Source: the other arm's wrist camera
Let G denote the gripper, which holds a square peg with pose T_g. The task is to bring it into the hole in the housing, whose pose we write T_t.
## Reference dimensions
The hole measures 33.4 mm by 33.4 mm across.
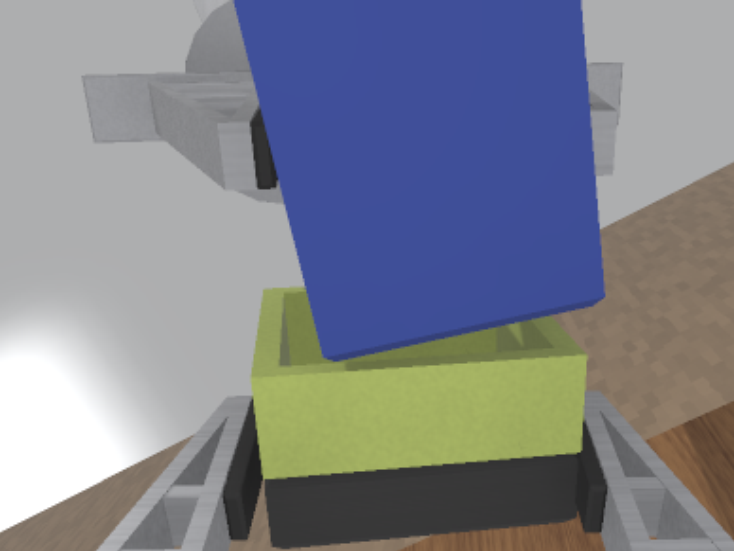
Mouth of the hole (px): (404, 317)
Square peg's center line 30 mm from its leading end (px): (401, 47)
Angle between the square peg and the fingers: 90°
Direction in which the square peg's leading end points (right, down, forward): [0.17, 0.87, 0.46]
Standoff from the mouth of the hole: 3.8 mm
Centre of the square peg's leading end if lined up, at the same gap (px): (403, 289)
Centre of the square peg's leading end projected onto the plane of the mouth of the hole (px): (445, 326)
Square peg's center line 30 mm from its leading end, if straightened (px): (440, 42)
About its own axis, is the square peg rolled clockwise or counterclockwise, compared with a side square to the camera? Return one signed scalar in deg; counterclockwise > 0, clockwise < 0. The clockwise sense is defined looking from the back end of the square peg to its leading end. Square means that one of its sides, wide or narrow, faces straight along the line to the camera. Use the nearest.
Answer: +6
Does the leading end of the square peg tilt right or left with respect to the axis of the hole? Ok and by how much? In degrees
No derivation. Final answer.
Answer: Right, 9°
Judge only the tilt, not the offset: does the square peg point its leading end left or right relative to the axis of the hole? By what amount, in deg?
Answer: Right, 9°
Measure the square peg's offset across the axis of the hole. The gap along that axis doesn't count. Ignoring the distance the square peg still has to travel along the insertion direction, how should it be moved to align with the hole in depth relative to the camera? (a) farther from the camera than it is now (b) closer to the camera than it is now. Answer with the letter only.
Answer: a
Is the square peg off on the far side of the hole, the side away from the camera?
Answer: No
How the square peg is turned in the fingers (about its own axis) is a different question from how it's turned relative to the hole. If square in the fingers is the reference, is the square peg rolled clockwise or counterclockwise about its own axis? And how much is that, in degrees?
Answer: 0°
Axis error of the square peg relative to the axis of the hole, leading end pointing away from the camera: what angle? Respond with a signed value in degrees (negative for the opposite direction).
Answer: +1
